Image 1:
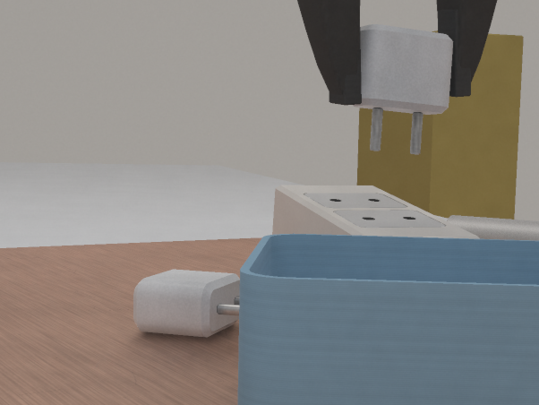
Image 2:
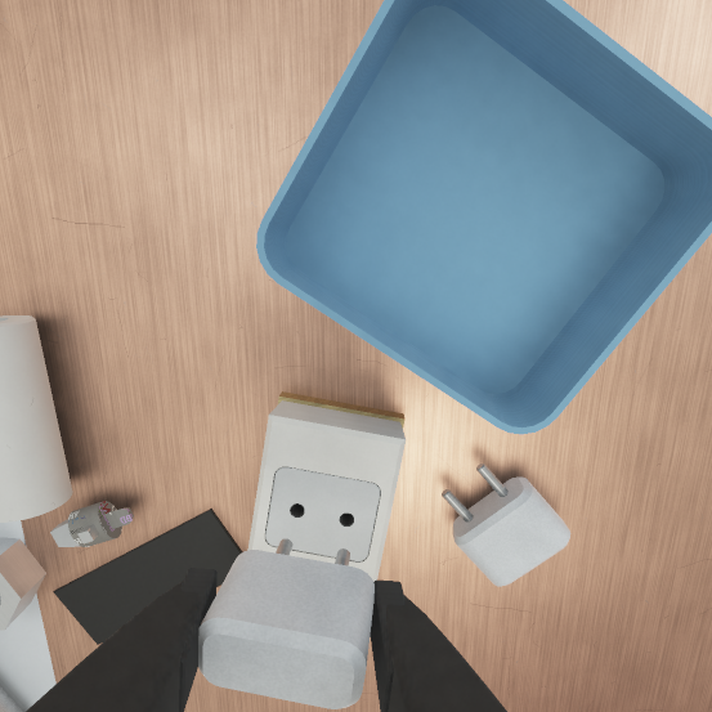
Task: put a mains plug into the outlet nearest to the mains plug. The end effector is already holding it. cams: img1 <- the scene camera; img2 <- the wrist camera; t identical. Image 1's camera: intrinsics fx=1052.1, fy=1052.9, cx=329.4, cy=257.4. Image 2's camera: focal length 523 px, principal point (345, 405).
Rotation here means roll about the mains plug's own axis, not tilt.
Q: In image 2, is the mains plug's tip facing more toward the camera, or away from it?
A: away
